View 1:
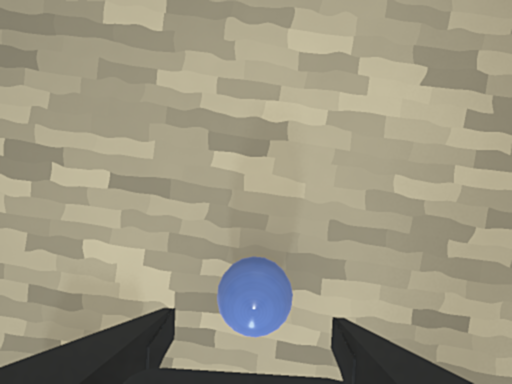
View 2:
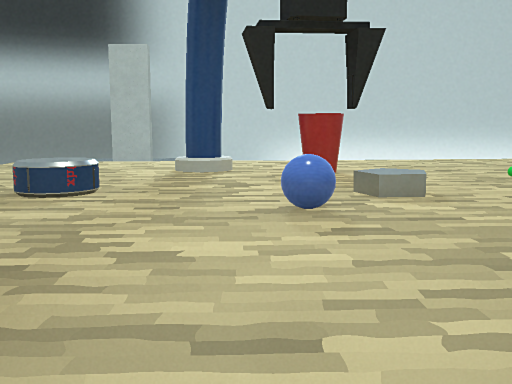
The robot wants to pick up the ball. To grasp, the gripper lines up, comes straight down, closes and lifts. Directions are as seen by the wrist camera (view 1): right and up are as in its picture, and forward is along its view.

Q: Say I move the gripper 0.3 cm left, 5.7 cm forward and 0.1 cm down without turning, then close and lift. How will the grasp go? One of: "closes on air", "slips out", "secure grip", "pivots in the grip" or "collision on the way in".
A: secure grip

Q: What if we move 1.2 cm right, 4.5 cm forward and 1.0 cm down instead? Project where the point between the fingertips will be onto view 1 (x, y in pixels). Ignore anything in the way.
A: [275, 307]

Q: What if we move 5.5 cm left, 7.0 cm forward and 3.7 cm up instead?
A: [168, 219]

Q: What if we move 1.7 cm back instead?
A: [252, 351]

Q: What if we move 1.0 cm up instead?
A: [252, 304]

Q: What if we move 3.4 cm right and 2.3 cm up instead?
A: [335, 271]

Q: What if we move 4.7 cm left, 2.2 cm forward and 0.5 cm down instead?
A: [154, 316]

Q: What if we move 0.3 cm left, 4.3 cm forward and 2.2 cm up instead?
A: [248, 250]
